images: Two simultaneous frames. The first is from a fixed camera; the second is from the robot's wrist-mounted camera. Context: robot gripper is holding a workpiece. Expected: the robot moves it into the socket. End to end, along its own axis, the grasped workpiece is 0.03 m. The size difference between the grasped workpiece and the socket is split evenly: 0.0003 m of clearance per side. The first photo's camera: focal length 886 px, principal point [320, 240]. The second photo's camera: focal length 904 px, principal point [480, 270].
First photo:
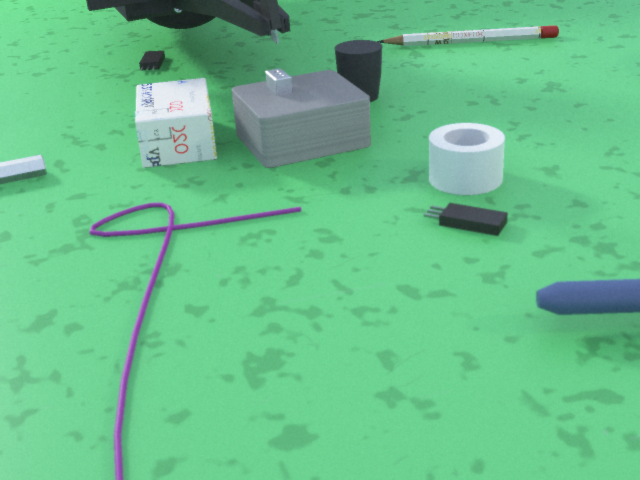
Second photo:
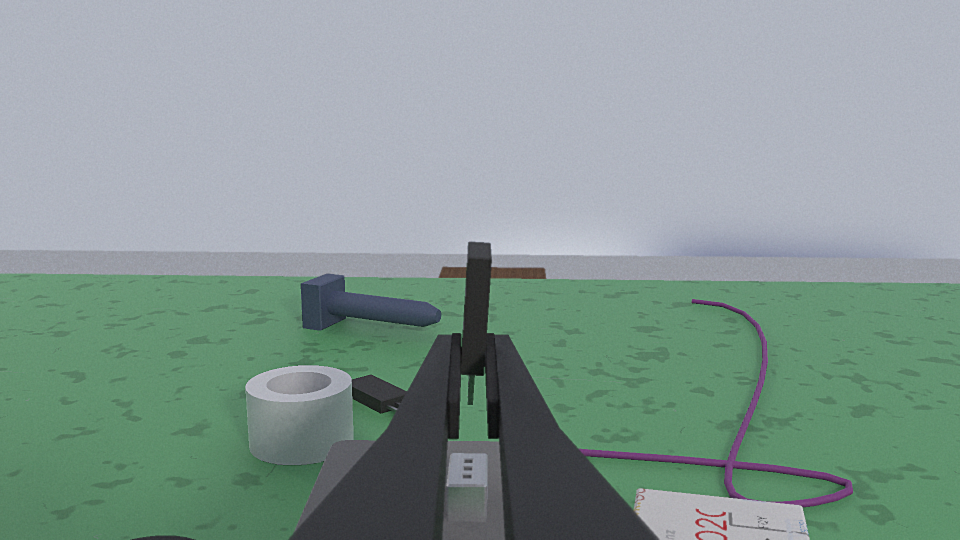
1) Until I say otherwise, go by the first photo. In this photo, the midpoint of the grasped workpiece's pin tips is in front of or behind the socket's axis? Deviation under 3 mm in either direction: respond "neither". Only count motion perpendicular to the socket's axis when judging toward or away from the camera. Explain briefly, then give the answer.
The first photo: tip at [275, 41], socket at [278, 73]
The second photo: tip at [470, 396], socket at [467, 468]
Let g be the gap along the axis, d the offset away from the first photo's camera, and s the offset to the right in the first photo
s ≈ -0.3 mm
In the first photo it looks 14.2 mm out along the axis: 0.95 g + 0.31 d = 14.2
In the second photo it looks 14.0 mm out along the axis: 0.9 g - 0.41 d + 0.15 s = 14.0
Solving: g = 15.2 mm, d = -0.8 mm
Answer: neither

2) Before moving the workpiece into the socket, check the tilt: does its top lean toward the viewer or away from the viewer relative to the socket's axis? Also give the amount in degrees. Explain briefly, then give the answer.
If it were straight, the workpiece would be seen about 74° from end-on
It's seen about 76° from end-on
Its top leans 76 - 74 = 2° away from the viewer, so its tip points toward the viewer
Answer: 2° away

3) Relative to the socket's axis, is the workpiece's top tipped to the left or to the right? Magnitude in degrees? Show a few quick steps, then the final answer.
Tip at [275, 41]
10 mm back along its center line: [271, 20]
If it were straight, that would be at [273, 20]
The difference has a component of 1.7 px to the left
At about 2.23 px/mm, that's 1.7 / 2.23 = 0.8 mm
Its top leans asin(0.8 / 10) = 5° that way, so its tip points to the right
Answer: 5° left
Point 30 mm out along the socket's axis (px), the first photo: [273, 8]
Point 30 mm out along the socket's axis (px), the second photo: [467, 326]
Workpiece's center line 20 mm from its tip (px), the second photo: [476, 301]
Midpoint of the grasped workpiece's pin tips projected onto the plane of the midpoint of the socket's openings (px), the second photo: [470, 466]
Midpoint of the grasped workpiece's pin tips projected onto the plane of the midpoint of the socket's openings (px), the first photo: [277, 74]

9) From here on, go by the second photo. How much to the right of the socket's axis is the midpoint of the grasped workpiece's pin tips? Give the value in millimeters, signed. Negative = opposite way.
+0.6
